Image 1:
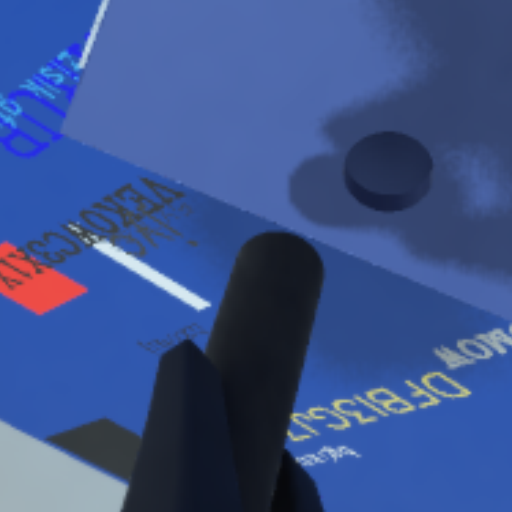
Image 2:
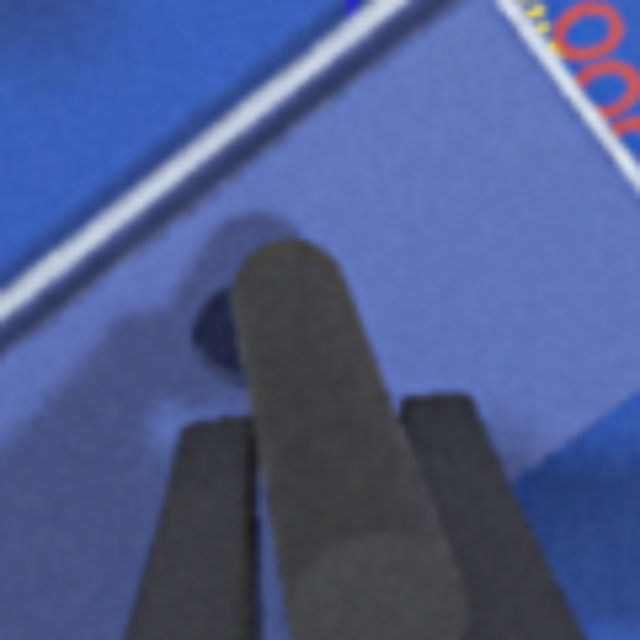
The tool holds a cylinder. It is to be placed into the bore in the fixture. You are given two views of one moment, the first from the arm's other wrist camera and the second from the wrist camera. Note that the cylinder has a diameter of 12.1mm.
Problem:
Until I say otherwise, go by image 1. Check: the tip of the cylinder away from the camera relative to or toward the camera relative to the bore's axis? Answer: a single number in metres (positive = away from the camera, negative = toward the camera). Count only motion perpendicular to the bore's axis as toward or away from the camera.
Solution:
0.0030
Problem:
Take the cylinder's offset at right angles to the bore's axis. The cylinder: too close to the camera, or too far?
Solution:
Too far
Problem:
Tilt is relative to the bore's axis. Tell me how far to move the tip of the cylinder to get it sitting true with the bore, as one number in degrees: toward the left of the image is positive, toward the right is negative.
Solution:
3°
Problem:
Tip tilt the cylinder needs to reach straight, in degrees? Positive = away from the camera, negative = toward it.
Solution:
-3°
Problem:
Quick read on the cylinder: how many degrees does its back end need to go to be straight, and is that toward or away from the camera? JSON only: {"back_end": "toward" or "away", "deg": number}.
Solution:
{"back_end": "away", "deg": 3}
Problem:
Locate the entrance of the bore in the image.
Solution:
[388, 172]
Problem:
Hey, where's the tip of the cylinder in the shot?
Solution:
[279, 270]
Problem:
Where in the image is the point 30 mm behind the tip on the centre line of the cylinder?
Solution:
[241, 401]
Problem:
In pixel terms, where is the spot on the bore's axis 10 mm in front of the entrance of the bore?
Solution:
[386, 208]
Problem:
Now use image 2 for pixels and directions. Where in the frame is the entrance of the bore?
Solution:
[249, 336]
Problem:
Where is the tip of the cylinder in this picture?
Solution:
[289, 295]
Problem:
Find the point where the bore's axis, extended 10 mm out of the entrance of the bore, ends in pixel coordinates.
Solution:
[247, 367]
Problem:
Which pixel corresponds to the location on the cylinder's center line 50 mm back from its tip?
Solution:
[341, 484]
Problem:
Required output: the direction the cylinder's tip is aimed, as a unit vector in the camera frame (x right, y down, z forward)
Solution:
[-0.13, -0.33, 0.93]
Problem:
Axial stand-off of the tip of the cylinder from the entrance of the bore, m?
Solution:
0.0237 m
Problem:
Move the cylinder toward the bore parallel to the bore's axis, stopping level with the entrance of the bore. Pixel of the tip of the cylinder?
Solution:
[288, 229]
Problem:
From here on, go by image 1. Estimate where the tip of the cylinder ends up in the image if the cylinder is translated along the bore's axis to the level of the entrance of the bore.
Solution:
[294, 180]
